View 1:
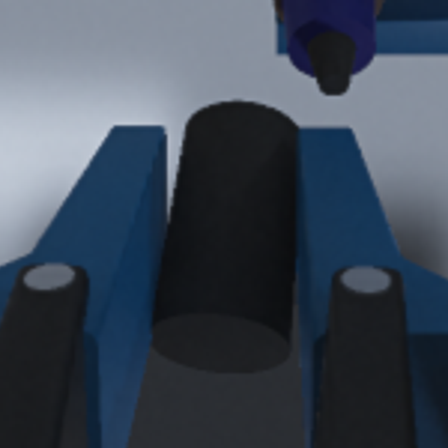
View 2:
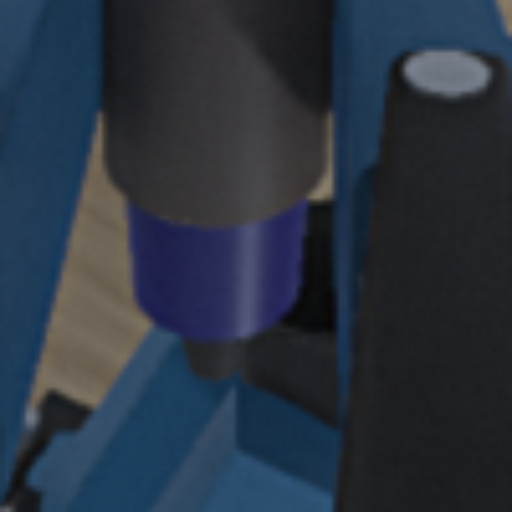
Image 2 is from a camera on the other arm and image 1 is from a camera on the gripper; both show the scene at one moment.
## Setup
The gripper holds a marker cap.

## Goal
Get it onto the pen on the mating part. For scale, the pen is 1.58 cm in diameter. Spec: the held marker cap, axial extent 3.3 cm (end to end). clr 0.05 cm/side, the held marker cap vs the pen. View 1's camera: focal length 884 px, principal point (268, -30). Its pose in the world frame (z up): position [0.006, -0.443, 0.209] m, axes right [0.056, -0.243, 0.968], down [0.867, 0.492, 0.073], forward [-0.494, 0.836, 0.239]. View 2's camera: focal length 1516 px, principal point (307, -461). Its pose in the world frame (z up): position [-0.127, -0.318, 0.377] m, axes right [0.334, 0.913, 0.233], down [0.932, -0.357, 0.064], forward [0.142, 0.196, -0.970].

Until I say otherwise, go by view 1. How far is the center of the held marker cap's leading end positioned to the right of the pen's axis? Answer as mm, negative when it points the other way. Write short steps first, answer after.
Leading end at (244, 135), pen at (334, 85)
Gap along the axis ≈ 1.2 mm
Pushed straight on, it lands at (244, 129)
Its miss has a component of 90.1 px to the left
Scale that way ≈ 6.41 px/mm
Offset = 90.1 / 6.41 = 14.1 mm
Answer: -14.1
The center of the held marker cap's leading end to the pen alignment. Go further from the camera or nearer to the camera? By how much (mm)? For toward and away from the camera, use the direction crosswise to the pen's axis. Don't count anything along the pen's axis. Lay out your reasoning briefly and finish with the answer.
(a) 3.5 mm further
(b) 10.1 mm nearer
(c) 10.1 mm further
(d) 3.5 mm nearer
View 1: leading end at (244, 135), pen at (334, 85)
View 2: leading end at (328, 264), pen at (214, 360)
Let g be the gap along the axis, d the offset away from view 1's camera, and s the offset to the right in view 1
s ≈ -14.1 mm
In view 1 it looks 7.1 mm out along the axis: 0.73 g + 0.68 d + 0.05 s = 7.1
In view 2 it looks 10.8 mm across the axis (right is positive): 1.0 d - 0.05 s = 10.8
Solving: g = 1.3 mm, d = 10.1 mm
Answer: b
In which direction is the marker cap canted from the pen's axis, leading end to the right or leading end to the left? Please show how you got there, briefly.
Leading end at (244, 135)
30 mm back along its center line: (221, 321)
If it were straight, that would be at (237, 312)
The difference has a component of 16.6 px to the left
At about 7.47 px/mm, that's 16.6 / 7.47 = 2.2 mm
Its back end leans asin(2.2 / 30) = 4° that way, so its leading end points to the right
Answer: right
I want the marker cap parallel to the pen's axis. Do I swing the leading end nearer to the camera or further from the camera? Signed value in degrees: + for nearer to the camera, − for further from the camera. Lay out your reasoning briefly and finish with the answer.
Leading end at (244, 135)
30 mm back along its center line: (221, 321)
If it were straight, that would be at (237, 312)
The difference has a component of 10.5 px further from the camera
At about 3.92 px/mm, that's 10.5 / 3.92 = 2.7 mm
Its back end leans asin(2.7 / 30) = 5° that way, so its leading end points nearer to the camera
Answer: -5
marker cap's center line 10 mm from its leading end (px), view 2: (334, 349)
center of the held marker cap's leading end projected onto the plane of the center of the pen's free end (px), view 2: (328, 253)
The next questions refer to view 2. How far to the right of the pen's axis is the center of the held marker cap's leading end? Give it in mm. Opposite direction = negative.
10.2
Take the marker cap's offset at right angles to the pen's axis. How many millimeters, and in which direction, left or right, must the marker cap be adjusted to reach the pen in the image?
10.2 mm, left
